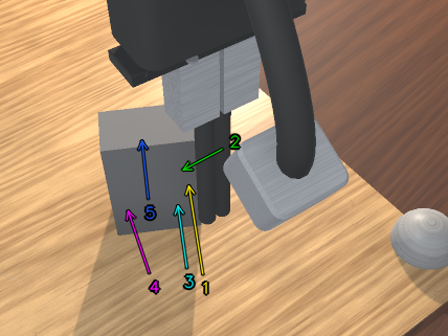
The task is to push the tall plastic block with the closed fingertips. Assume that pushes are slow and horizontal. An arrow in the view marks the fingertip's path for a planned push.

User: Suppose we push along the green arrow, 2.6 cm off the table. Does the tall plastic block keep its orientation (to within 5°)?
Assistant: Yes.
